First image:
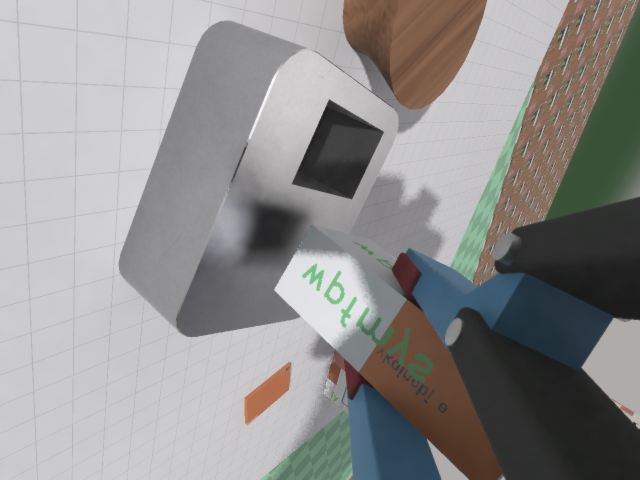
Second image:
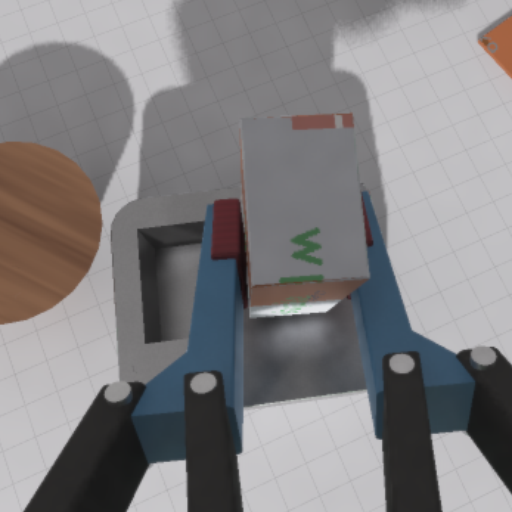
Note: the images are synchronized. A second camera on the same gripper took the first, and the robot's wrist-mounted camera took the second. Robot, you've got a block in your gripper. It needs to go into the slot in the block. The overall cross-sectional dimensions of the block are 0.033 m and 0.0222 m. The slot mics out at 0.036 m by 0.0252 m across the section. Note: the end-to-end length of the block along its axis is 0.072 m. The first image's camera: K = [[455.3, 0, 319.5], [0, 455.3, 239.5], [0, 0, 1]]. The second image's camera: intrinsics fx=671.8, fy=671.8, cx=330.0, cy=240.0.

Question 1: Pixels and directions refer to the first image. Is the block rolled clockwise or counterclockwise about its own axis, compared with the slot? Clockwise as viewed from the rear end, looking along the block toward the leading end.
Clockwise
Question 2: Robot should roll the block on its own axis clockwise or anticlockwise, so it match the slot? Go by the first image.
anticlockwise
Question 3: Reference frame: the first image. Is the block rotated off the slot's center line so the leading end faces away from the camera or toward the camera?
Away
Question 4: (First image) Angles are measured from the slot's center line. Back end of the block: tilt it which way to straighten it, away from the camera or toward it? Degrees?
Away from the camera, 4°
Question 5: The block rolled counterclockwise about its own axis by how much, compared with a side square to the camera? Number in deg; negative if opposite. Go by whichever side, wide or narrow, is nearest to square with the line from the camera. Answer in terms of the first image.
+17
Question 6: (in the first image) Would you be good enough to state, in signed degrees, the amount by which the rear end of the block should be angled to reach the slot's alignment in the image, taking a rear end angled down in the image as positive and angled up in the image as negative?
-5°
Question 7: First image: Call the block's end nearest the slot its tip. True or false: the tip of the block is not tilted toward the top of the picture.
False
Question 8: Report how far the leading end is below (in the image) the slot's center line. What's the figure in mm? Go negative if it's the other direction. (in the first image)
+31
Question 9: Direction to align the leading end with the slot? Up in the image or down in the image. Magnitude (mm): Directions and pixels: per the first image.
Up, 31 mm
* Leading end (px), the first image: (324, 261)
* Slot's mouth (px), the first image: (341, 155)
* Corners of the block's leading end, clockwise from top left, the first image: (311, 223), (368, 238), (335, 292), (273, 289)
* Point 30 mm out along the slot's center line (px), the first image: (424, 196)
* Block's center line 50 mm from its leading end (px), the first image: (455, 371)
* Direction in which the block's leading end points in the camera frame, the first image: [-0.66, -0.53, 0.54]
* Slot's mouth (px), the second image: (182, 279)
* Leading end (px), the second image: (283, 259)
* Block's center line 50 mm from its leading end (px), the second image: (295, 222)
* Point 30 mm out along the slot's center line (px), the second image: (161, 257)
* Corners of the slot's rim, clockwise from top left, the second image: (136, 229), (217, 219), (229, 332), (144, 344)
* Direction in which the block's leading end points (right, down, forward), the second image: [-0.12, 0.19, 0.97]
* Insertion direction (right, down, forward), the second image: [-0.03, 0.26, 0.97]
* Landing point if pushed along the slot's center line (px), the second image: (284, 266)
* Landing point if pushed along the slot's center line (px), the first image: (300, 245)
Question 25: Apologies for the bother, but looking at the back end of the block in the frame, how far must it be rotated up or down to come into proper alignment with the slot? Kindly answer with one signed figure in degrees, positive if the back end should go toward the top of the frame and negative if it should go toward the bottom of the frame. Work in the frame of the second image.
+4°
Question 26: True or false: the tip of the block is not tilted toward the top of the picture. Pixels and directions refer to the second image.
False
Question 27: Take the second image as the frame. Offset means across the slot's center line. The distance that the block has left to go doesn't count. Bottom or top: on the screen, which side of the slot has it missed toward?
top
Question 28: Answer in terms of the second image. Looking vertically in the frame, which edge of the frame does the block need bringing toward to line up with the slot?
The bottom edge
